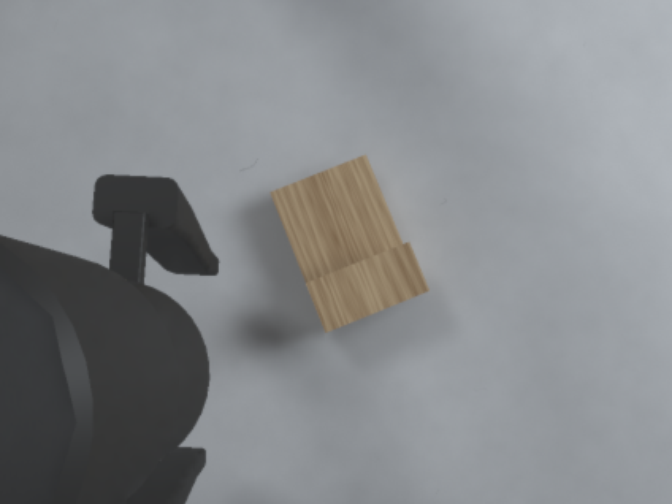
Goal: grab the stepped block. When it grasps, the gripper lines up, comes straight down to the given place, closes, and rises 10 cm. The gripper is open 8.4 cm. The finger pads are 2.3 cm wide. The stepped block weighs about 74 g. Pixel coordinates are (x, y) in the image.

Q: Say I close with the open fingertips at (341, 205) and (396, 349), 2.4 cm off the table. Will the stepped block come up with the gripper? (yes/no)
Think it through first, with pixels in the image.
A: Way in: clear.
The fingers overlap it by 1.7 cm from their tips.
Width at the pads: 2.7 cm
Once gripped, the pads press on it head-on.
Weight: about 74 g
Center of mass: (352, 257), 2.1 cm horizontally from the middle of where it's gripped
The pads can hold that.
Answer: yes
